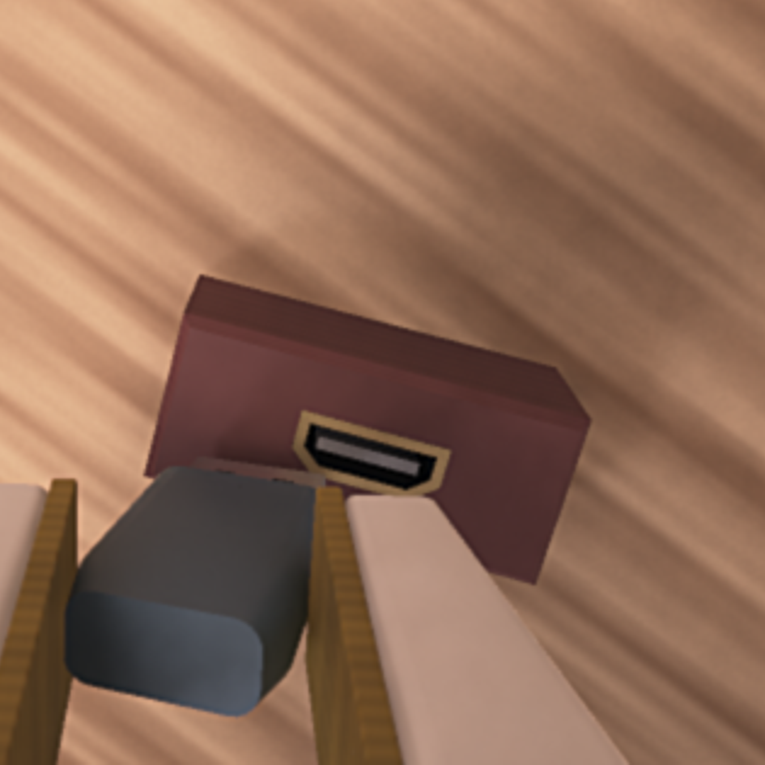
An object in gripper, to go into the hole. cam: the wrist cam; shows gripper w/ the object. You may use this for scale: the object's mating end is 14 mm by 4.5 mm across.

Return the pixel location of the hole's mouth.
[367, 459]
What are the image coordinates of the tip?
[260, 484]
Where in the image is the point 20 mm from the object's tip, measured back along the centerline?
[213, 562]
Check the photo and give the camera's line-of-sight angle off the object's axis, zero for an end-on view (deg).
23
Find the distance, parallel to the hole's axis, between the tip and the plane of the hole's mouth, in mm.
3 mm
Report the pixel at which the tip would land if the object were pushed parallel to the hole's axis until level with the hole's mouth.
[261, 472]
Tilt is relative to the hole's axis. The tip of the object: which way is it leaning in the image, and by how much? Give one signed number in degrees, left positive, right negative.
-9°
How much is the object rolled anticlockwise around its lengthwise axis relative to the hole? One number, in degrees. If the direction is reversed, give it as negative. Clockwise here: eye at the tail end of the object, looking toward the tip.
11
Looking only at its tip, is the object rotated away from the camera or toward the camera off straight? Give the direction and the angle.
Away from the camera, 8°
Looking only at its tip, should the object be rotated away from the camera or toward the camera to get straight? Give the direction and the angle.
Toward the camera, 8°
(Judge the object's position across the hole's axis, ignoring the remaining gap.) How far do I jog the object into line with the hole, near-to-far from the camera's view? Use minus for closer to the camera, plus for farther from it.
-2 mm
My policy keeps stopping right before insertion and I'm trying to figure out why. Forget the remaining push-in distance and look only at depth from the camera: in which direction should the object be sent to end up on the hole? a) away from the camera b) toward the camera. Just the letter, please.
b
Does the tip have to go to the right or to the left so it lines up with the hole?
right
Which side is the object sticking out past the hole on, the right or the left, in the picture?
left
